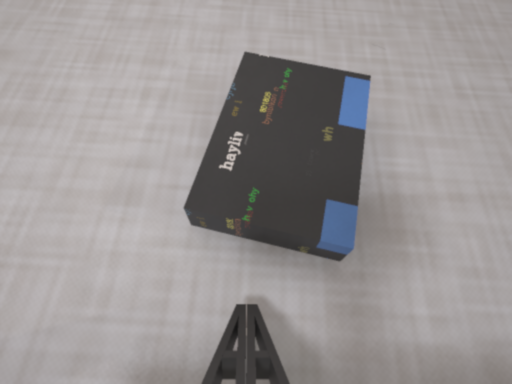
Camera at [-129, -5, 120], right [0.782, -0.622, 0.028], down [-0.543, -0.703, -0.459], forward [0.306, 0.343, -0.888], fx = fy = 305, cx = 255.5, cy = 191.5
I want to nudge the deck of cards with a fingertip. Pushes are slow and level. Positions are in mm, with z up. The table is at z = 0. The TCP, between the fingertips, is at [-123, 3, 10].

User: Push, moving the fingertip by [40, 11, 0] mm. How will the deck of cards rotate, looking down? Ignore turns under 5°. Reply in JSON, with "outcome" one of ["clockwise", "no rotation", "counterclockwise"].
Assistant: {"outcome": "counterclockwise"}
